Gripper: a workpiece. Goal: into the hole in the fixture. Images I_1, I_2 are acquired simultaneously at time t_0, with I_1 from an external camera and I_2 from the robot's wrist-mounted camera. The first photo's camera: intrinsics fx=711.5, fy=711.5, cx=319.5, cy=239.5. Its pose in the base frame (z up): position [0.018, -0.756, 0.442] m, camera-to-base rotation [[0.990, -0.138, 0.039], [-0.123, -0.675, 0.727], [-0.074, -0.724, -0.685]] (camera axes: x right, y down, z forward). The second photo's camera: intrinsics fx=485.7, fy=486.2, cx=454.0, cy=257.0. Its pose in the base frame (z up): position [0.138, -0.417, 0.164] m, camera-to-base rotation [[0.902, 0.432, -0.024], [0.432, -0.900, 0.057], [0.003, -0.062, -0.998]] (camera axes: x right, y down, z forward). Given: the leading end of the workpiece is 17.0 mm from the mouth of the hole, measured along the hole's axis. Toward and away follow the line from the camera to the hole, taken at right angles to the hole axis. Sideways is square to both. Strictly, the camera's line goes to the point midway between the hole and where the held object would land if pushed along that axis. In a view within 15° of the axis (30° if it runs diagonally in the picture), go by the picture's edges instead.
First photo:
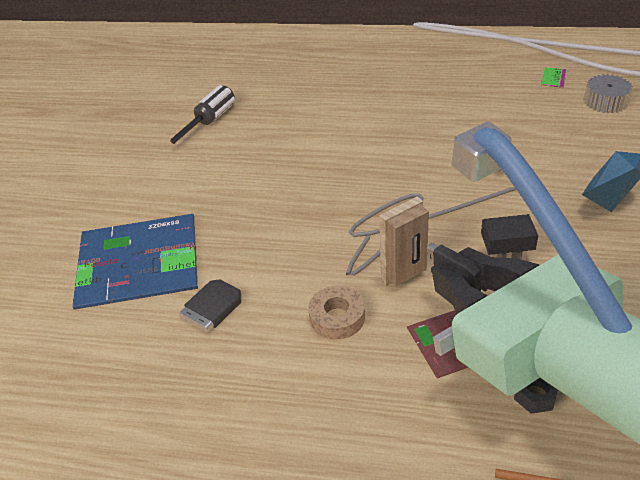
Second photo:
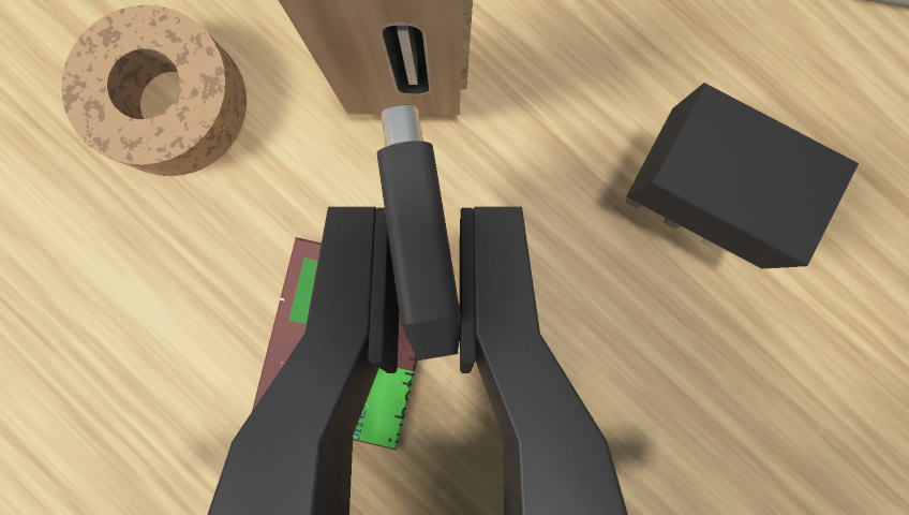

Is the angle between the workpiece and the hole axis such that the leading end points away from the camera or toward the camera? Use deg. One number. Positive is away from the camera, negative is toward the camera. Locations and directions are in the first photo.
0
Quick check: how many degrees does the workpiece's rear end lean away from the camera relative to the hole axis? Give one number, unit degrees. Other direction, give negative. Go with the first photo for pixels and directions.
0
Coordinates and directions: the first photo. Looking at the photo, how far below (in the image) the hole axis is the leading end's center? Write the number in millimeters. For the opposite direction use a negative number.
-2
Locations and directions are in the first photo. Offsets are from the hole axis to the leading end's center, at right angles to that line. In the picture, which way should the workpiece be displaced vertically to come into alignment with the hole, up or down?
Down
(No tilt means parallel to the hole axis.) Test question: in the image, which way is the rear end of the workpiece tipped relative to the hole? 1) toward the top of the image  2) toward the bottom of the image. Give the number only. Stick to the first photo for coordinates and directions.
1
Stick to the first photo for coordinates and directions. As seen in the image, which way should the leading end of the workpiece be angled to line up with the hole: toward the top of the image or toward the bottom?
top
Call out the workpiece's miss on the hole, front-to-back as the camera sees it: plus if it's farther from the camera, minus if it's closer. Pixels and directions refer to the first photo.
-2 mm
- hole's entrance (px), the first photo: (416, 248)
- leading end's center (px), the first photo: (430, 259)
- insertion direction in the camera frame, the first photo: [-0.54, -0.55, 0.64]
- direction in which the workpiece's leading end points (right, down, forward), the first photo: [-0.66, -0.40, 0.64]
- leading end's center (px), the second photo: (406, 140)
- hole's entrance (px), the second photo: (408, 64)
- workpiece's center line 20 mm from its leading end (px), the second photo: (421, 235)
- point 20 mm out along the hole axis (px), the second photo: (408, 158)
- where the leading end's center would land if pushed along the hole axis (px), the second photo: (407, 58)
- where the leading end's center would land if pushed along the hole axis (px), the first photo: (416, 246)
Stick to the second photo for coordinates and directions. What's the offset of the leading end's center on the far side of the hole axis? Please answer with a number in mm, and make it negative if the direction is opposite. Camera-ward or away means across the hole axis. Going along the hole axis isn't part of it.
-3
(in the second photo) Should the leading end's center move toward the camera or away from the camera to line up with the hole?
away
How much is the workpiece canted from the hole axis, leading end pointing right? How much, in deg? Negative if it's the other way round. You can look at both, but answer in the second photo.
-9
